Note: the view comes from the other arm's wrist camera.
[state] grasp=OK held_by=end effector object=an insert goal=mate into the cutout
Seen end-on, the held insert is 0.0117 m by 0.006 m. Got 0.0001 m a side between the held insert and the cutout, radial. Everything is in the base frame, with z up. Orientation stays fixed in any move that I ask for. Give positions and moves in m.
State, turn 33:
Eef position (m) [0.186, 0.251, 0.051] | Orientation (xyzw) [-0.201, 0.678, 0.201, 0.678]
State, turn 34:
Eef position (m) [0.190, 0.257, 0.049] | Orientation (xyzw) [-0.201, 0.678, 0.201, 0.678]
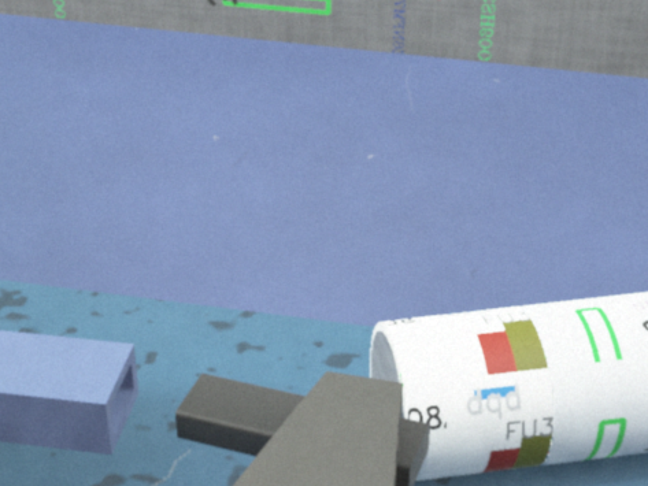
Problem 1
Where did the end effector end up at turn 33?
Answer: [0.186, 0.251, 0.051]
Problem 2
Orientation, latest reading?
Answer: [-0.201, 0.678, 0.201, 0.678]
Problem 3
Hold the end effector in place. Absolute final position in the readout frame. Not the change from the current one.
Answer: [0.190, 0.257, 0.049]
